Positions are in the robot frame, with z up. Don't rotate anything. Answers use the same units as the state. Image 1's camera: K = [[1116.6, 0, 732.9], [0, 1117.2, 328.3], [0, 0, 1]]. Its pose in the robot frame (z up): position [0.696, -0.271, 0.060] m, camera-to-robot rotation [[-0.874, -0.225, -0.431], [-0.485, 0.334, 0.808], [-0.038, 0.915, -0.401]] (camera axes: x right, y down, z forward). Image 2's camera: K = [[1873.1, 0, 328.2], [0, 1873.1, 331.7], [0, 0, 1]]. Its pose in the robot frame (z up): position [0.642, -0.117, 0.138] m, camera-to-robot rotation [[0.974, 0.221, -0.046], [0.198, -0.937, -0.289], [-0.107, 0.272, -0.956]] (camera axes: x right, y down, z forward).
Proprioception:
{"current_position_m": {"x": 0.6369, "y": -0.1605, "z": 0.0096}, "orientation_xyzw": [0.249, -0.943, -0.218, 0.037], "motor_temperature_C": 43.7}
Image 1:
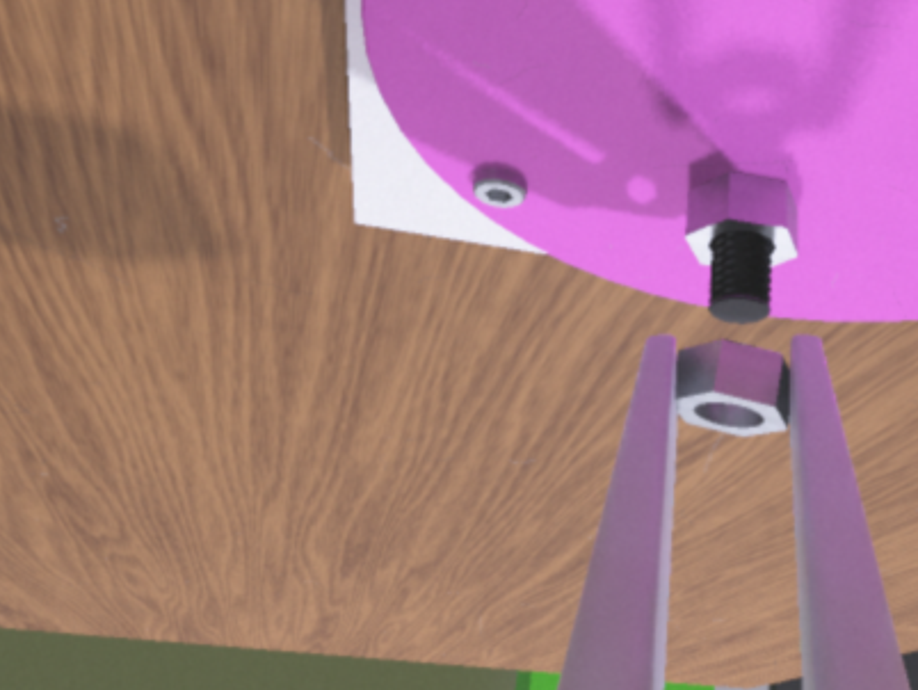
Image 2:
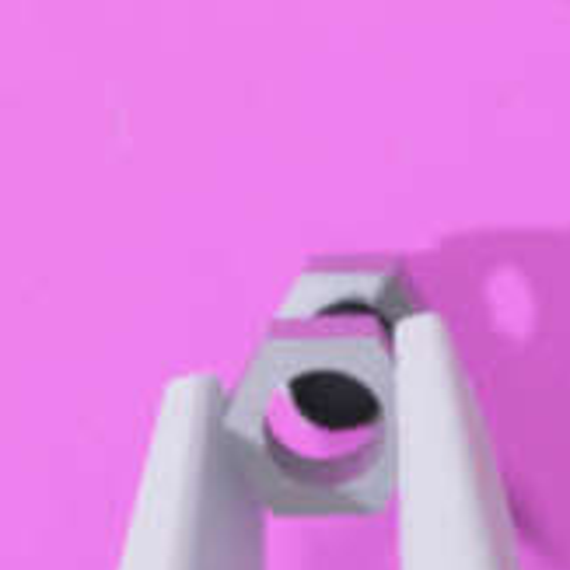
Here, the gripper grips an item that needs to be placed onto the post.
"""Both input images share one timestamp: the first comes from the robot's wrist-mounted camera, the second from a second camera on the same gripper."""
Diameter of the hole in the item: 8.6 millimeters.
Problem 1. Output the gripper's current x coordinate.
0.6369
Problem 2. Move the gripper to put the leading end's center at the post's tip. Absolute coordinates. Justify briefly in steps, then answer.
Now at {"x": 0.6369, "y": -0.1605, "z": 0.0096}
Move by {"x": 0.0004, "y": -0.0007, "z": -0.0064}
x: 0.6369 + 0.0004 = 0.6373
y: -0.1605 - 0.0007 = -0.1612
z: 0.0096 - 0.0064 = 0.0032
So: {"x": 0.6373, "y": -0.1612, "z": 0.0032}
